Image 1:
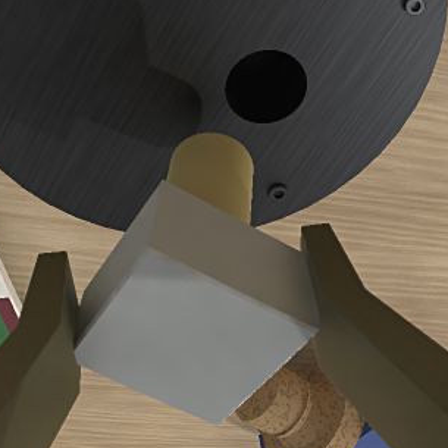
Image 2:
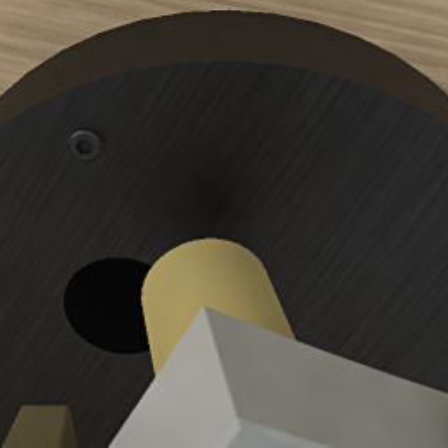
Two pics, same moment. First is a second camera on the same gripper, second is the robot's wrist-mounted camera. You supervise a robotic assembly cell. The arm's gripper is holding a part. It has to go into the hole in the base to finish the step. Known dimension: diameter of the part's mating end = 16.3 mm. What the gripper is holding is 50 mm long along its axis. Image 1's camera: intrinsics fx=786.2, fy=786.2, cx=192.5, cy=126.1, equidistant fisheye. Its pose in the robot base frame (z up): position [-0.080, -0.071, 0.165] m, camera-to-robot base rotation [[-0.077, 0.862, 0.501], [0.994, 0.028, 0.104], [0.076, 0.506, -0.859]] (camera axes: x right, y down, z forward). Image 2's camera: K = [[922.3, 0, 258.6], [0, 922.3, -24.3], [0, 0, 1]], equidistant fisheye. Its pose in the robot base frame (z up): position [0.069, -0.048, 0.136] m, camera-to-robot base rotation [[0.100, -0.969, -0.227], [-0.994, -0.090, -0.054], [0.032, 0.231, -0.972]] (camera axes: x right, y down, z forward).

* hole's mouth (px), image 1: (266, 87)
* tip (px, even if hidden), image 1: (212, 162)
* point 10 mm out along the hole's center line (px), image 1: (274, 111)
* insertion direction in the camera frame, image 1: [-0.08, -0.51, 0.86]
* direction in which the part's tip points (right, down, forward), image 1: [0.10, -0.52, 0.85]
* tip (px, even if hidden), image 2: (203, 286)
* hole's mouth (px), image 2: (122, 307)
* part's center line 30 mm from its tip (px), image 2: (249, 436)
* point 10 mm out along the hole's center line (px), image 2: (114, 347)
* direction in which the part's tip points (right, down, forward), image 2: [-0.21, -0.22, 0.95]
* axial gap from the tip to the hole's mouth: 11 mm
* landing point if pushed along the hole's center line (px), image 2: (205, 245)
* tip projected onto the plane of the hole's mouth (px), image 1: (207, 134)

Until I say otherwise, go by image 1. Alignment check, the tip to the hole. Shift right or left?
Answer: right

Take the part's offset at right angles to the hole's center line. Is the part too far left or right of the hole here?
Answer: left

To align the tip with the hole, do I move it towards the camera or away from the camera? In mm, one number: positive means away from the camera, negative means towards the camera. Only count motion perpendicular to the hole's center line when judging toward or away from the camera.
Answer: -8

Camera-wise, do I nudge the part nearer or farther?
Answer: nearer

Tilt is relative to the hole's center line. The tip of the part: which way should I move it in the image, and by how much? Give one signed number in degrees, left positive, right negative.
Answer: 10°

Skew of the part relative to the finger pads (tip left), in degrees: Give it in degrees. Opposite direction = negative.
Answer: -10
